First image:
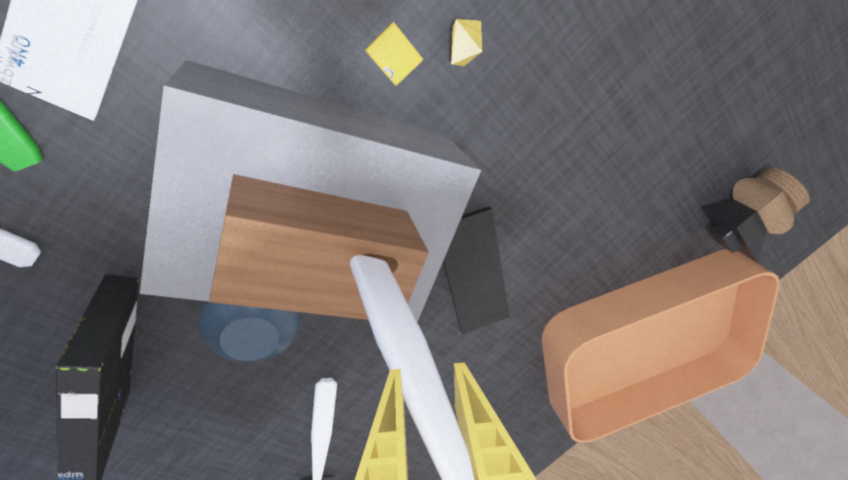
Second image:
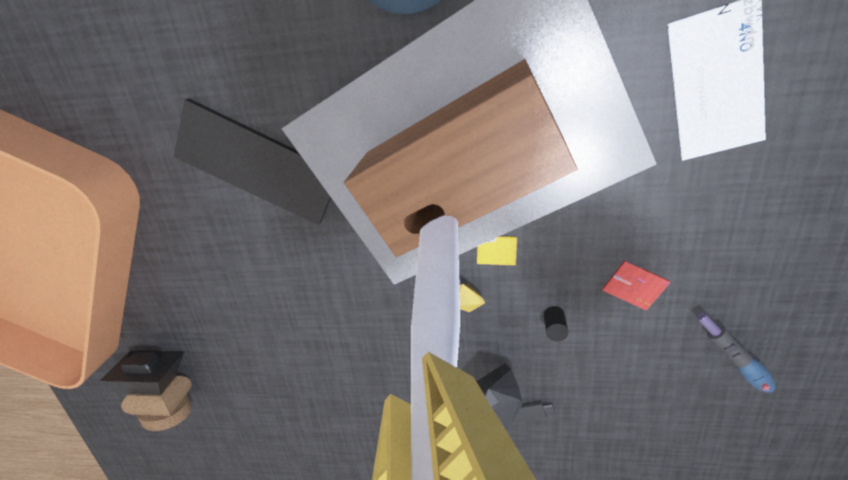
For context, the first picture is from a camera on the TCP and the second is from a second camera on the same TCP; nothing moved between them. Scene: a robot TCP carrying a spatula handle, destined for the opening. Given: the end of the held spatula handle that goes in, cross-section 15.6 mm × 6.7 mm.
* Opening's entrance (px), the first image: (377, 264)
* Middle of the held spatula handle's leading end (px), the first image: (367, 261)
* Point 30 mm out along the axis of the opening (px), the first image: (392, 308)
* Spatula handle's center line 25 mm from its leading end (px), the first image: (379, 290)
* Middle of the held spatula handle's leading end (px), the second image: (439, 222)
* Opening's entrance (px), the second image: (424, 219)
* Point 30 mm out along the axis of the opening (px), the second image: (412, 256)
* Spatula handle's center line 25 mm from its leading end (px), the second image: (437, 260)
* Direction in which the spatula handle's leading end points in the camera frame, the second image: [0.05, -0.56, 0.83]
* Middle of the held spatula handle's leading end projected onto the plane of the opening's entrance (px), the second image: (440, 218)
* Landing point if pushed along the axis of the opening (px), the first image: (366, 256)
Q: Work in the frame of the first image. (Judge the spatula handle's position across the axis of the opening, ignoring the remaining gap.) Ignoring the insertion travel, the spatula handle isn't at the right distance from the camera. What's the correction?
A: Move it farther from the camera.
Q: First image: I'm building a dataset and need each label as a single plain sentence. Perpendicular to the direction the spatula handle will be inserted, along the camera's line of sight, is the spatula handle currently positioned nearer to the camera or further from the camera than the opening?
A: It is positioned nearer to the camera.
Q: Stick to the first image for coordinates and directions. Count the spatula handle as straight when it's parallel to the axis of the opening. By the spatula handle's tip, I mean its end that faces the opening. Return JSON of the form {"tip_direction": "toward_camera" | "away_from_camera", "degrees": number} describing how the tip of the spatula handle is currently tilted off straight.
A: {"tip_direction": "away_from_camera", "degrees": 7}
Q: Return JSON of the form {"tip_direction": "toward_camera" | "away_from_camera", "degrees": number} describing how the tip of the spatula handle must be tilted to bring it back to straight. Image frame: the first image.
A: {"tip_direction": "toward_camera", "degrees": 7}
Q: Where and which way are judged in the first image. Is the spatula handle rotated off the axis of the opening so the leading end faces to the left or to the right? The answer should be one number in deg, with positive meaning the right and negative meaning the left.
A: -3
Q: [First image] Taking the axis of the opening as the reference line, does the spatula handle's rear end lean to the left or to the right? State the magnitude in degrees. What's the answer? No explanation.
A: 3° right
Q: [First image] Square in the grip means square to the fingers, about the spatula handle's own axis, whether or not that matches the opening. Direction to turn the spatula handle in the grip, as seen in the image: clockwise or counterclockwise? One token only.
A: counterclockwise
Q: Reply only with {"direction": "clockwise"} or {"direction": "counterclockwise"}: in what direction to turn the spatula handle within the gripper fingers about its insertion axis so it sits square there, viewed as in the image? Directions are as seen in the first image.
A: {"direction": "counterclockwise"}
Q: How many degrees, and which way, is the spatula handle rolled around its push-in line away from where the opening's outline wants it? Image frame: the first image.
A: 3° clockwise.
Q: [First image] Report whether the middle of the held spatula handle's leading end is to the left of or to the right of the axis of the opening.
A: Left
